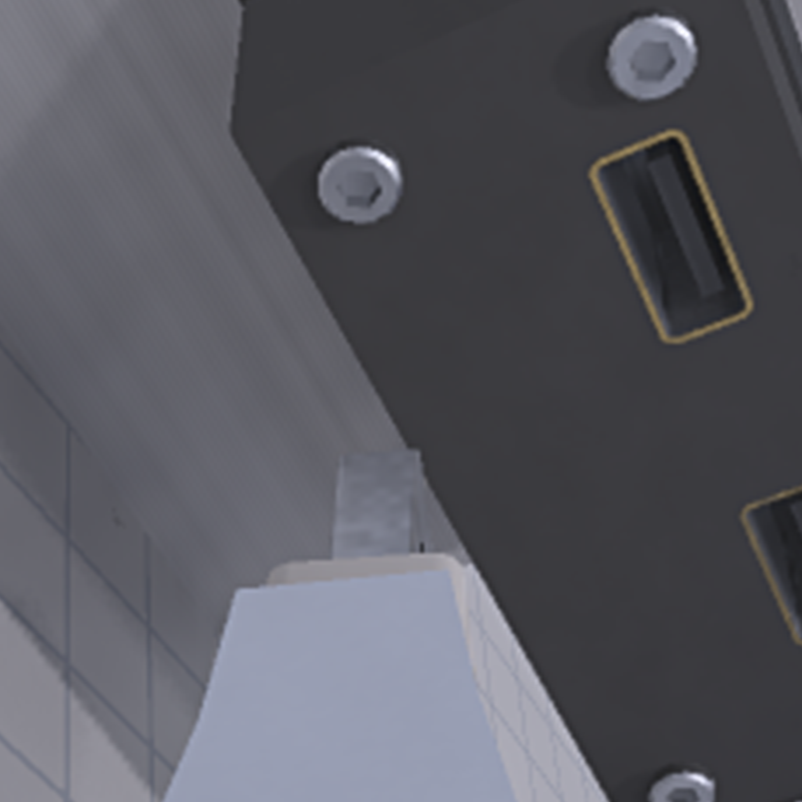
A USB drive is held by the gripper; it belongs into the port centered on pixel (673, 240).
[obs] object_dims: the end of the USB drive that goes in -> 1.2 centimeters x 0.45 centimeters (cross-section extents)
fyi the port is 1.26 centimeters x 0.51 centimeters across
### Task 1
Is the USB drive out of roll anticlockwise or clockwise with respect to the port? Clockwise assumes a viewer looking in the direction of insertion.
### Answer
clockwise
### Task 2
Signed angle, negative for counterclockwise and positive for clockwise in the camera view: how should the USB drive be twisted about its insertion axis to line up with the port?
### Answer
-19°
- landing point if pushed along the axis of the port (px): x=392, y=385
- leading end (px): x=391, y=536
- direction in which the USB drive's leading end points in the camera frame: [0.04, -0.73, 0.68]
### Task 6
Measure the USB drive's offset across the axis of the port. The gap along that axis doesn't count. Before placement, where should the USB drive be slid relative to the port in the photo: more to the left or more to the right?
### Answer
It should be slid more to the right.
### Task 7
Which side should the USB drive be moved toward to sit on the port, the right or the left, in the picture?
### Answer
right
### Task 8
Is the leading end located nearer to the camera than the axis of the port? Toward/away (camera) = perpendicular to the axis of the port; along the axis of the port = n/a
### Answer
no
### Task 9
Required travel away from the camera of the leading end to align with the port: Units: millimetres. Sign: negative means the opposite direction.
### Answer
-8.1
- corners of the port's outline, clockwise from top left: x=593, y=168, x=677, y=132, x=749, y=309, x=669, y=341
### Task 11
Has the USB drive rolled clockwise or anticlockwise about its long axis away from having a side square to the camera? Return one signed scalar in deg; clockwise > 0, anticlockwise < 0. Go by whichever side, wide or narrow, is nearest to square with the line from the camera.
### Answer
-10
